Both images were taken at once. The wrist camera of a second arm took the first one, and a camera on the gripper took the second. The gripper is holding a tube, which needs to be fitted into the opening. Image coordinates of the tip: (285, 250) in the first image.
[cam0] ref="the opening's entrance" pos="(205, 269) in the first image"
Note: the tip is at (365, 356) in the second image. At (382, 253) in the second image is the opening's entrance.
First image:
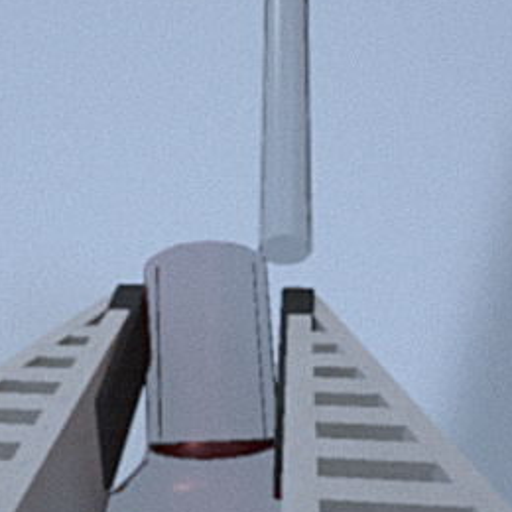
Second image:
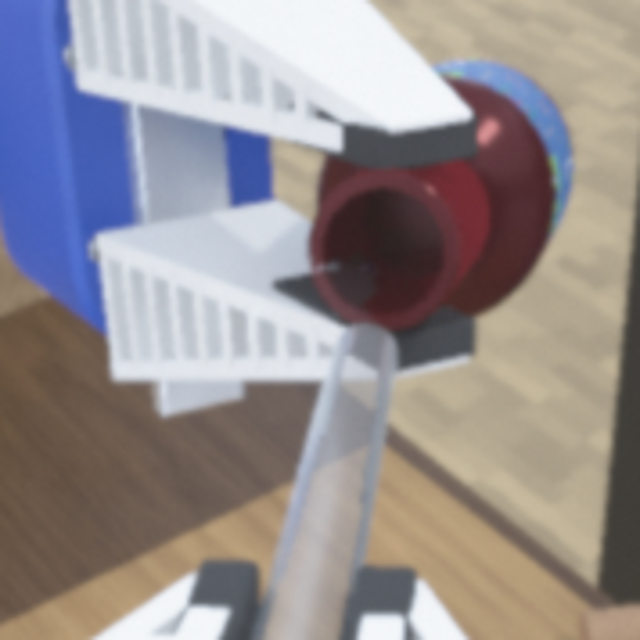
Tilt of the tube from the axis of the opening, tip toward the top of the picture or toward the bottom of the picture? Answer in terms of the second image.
up

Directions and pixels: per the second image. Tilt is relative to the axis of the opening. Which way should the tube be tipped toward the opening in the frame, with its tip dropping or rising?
dropping

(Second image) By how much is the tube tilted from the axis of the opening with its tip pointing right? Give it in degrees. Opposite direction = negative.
-7

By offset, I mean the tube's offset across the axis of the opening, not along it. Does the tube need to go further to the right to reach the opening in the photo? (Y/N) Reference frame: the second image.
Y

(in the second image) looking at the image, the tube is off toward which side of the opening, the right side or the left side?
the left side

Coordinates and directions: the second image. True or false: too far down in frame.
True

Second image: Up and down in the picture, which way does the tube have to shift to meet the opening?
Up
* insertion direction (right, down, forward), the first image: [0.03, 0.94, -0.35]
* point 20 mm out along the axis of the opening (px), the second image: (352, 281)
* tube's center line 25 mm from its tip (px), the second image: (351, 417)
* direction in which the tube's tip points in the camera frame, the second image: [0.13, -0.51, 0.85]
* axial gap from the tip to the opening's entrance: 1.2 mm
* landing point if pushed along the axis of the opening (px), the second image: (367, 354)
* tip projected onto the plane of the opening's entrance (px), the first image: (285, 256)

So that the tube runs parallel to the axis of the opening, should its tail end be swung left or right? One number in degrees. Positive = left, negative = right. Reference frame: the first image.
4

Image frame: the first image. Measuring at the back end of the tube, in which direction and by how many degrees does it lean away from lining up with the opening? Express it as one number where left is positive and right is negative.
-4°

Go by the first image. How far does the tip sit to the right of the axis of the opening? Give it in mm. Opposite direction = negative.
13.7

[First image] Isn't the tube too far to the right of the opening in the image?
Yes
